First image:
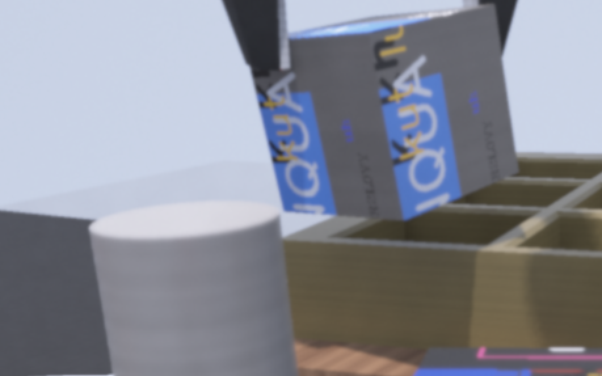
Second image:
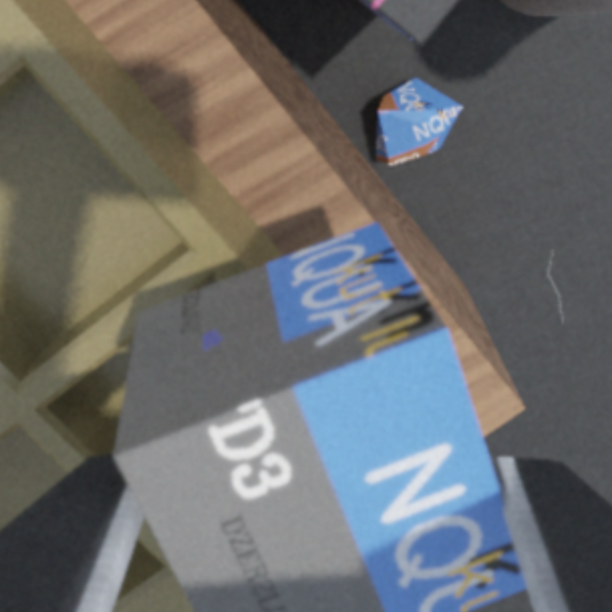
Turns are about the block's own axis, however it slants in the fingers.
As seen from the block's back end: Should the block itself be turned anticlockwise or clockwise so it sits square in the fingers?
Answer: clockwise
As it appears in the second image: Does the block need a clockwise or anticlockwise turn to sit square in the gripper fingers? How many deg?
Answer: clockwise, 20°
